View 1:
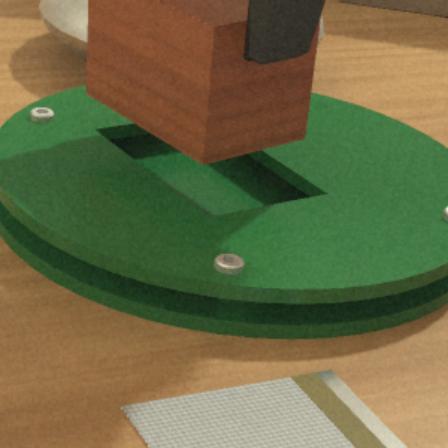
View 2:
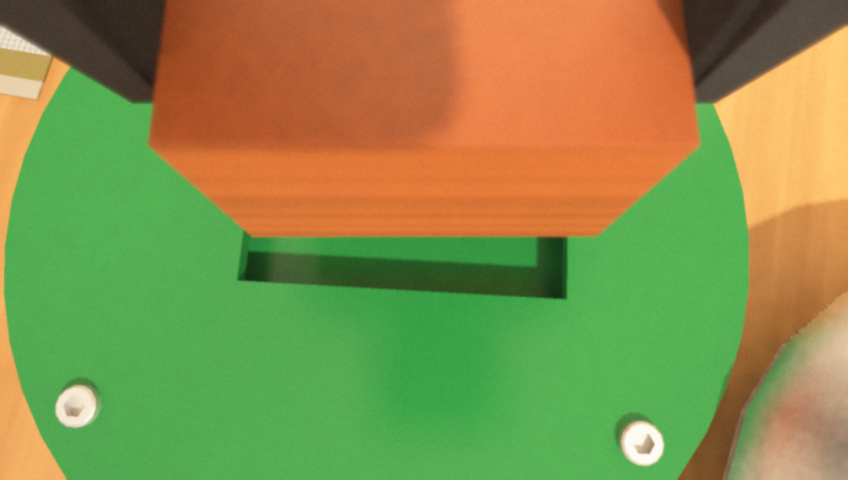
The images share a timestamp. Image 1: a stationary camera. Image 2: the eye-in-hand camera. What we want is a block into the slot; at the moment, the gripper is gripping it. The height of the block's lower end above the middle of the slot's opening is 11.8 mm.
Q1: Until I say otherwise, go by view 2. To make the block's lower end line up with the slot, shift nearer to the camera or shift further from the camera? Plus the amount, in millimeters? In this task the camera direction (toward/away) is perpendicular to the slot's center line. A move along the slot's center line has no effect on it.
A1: nearer, 3.8 mm
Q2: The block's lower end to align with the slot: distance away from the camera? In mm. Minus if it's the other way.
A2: -3.8
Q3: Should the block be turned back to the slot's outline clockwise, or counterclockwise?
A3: clockwise
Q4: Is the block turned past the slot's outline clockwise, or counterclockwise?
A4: counterclockwise
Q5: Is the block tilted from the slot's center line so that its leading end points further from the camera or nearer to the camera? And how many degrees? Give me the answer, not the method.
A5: nearer, 2.4°
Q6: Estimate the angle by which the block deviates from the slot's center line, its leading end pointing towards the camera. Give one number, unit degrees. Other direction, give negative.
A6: 2.4
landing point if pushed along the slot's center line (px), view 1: [186, 158]
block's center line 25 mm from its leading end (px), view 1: [199, 19]
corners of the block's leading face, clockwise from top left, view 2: [267, 50], [581, 49], [596, 236], [252, 236]
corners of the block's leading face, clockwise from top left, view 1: [85, 93], [182, 73], [305, 138], [202, 165]
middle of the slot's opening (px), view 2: [407, 187]
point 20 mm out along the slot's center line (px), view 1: [216, 86]
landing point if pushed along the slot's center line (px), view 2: [425, 164]
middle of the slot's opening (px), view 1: [206, 160]
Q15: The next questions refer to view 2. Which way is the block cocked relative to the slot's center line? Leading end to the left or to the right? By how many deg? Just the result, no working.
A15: left, 1.4°
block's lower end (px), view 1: [192, 115]
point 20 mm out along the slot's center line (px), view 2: [400, 145]
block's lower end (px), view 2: [424, 139]
